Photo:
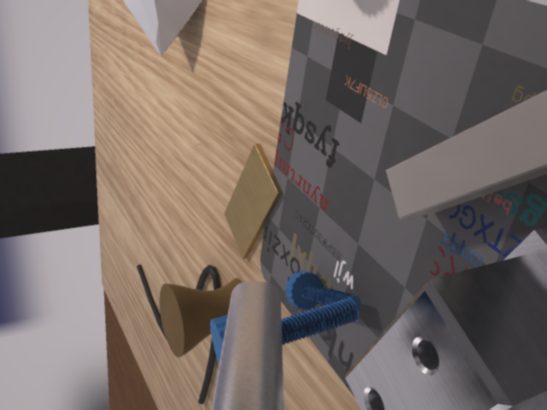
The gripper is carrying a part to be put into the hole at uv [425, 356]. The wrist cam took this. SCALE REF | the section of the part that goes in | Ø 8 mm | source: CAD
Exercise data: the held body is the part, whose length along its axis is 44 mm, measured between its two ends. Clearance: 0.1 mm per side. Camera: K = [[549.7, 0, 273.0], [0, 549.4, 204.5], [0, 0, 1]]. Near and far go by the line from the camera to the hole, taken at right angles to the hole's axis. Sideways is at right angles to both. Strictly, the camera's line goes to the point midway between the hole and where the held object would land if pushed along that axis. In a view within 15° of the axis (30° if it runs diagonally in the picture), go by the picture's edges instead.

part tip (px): (352, 309)
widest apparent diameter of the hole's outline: 32 px
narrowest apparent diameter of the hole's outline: 19 px
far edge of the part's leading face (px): (348, 310)
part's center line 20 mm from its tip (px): (295, 327)
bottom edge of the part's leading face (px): (357, 320)
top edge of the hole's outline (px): (419, 340)
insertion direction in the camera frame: [0.87, -0.13, 0.47]
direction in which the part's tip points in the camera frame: [0.93, -0.22, 0.31]
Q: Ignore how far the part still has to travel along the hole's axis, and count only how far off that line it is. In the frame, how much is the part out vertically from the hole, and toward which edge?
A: 18 mm, toward the top edge
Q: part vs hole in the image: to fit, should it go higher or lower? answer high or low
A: low
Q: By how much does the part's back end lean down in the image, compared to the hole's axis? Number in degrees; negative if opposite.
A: +2
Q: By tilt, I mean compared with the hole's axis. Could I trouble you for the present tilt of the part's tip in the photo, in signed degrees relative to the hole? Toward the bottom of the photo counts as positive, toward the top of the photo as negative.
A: -2°
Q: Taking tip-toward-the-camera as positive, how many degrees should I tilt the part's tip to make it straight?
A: -11 degrees
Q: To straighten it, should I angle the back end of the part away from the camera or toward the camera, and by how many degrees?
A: Toward the camera, 11 degrees
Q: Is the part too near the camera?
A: No
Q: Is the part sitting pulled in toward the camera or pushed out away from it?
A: Pushed out away from the camera, 25 mm.
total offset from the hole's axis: 31 mm
